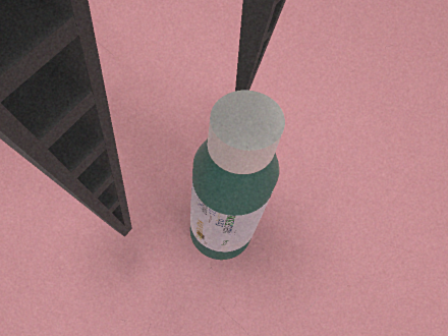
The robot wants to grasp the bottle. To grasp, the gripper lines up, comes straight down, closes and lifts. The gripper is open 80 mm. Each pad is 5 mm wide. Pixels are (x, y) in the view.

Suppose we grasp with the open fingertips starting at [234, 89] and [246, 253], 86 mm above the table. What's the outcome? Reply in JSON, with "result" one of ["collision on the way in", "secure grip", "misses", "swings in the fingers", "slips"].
{"result": "secure grip"}
